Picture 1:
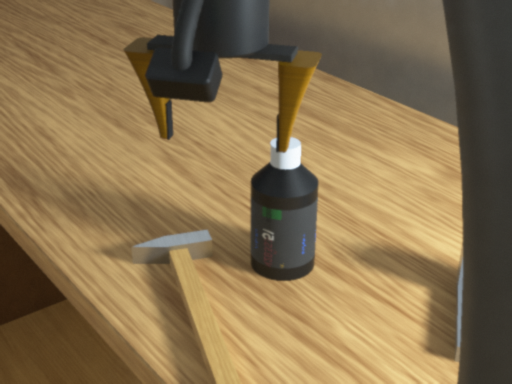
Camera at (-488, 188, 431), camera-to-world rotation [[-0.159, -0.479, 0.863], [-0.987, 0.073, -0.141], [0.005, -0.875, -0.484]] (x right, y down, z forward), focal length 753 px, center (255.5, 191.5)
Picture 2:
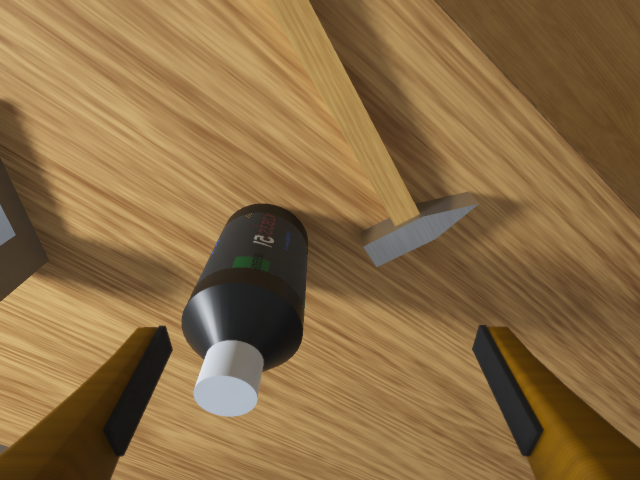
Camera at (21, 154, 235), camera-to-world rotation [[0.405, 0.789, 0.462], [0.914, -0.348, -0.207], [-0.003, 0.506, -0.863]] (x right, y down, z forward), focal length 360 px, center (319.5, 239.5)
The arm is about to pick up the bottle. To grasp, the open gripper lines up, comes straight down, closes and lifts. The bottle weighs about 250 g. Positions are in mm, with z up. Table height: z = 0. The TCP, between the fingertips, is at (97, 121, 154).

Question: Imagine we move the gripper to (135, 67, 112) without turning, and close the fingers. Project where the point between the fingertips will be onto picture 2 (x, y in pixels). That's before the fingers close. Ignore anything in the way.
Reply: (253, 356)

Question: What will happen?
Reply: It's held firmly, and lifts cleanly.

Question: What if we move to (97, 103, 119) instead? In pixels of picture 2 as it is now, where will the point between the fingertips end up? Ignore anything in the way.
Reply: (282, 287)

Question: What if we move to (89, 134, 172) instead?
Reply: (359, 353)
